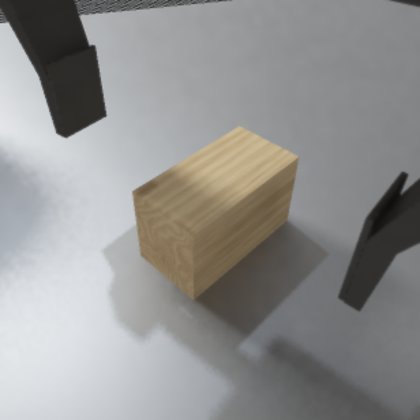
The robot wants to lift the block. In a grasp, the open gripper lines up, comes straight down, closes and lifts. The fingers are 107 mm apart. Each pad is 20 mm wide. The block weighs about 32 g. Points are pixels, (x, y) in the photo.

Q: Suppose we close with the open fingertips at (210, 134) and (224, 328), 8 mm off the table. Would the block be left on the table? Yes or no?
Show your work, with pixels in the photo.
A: Way in: clear.
The fingers overlap it by 26 mm from their tips.
Width at the pads: 35 mm
Once gripped, the pads press on it head-on.
Weight: about 32 g
Center of mass: (218, 207), 1 mm horizontally from the middle of where it's gripped
The pads can hold that.
Answer: No
